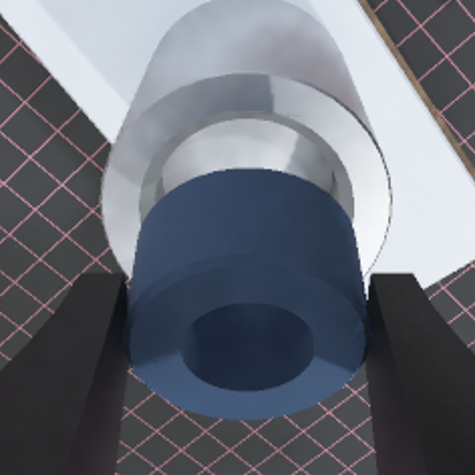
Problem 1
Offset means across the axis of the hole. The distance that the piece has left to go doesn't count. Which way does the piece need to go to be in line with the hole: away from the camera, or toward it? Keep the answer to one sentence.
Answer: It needs to go away from the camera.

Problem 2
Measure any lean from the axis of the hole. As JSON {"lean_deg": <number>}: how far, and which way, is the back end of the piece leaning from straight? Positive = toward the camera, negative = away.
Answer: {"lean_deg": -14}

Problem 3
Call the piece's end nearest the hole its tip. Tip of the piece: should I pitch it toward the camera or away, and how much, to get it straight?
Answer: Away, 14°
